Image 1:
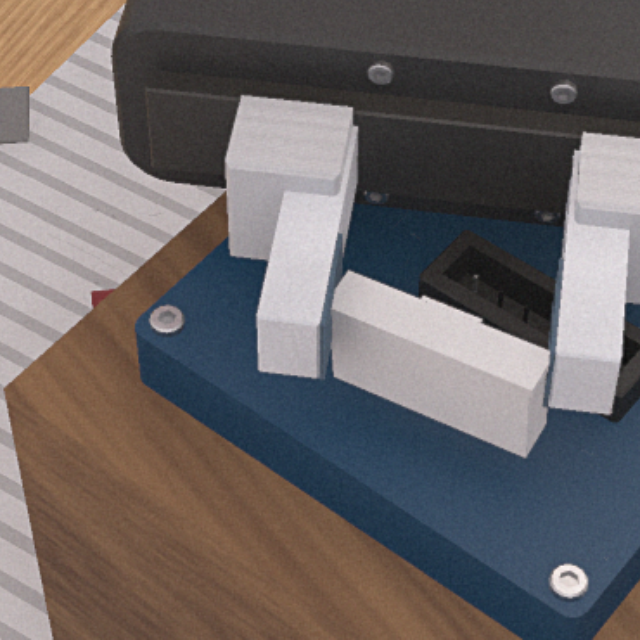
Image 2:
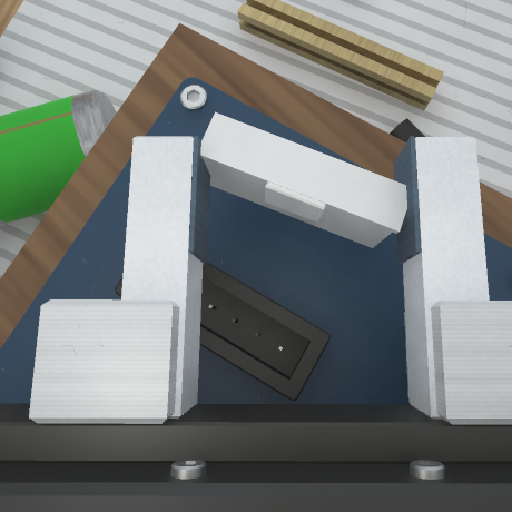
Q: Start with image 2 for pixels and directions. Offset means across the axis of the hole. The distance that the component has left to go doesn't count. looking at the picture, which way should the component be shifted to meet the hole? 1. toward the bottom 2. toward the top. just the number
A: 1
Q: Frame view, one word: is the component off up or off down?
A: up
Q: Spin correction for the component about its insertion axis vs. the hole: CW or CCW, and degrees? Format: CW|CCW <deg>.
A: CW 9
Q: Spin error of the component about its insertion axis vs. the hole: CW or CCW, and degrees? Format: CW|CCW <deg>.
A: CCW 9
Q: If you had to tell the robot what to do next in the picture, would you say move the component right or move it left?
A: I'd say move it left.
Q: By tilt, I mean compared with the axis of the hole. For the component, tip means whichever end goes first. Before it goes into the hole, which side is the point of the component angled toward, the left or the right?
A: It's angled toward the left.
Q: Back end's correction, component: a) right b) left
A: b
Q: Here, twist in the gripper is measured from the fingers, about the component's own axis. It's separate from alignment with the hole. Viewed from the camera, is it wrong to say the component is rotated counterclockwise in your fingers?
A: Yes
